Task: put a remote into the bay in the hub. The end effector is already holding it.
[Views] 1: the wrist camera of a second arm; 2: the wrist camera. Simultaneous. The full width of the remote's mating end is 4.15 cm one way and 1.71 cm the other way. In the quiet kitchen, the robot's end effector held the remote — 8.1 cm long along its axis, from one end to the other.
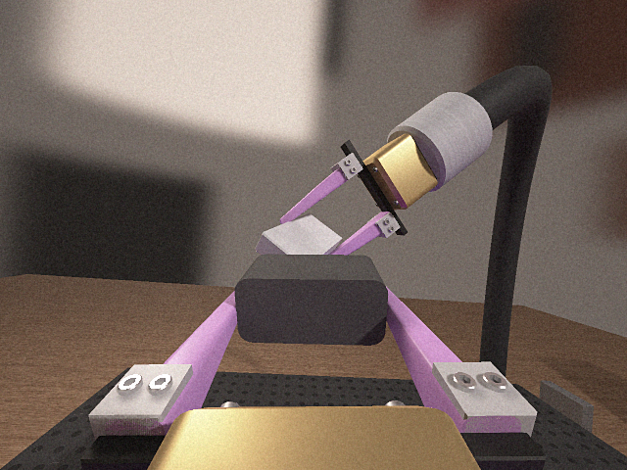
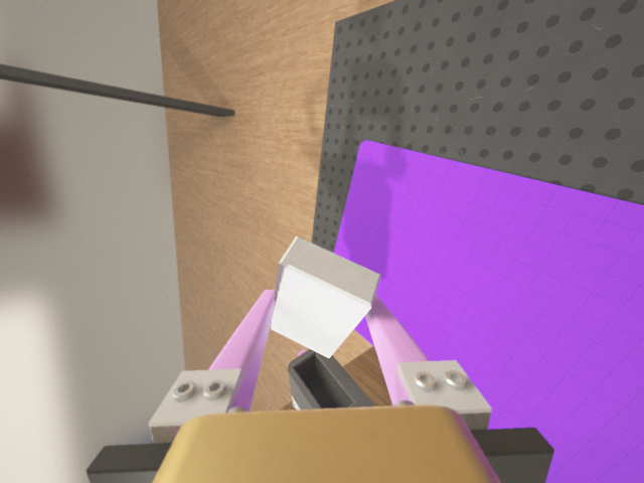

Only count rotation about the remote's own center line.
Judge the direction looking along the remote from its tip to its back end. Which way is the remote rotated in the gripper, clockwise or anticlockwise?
anticlockwise
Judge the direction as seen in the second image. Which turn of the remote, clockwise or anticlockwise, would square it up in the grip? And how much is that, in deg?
25 deg anticlockwise
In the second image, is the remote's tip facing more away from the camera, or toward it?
away
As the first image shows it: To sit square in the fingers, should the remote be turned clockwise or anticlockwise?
clockwise
